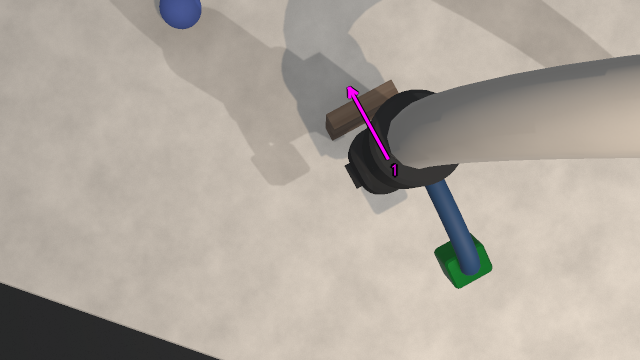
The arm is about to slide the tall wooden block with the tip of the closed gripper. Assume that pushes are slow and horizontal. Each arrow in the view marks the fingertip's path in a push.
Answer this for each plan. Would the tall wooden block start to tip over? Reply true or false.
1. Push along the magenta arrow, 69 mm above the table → true
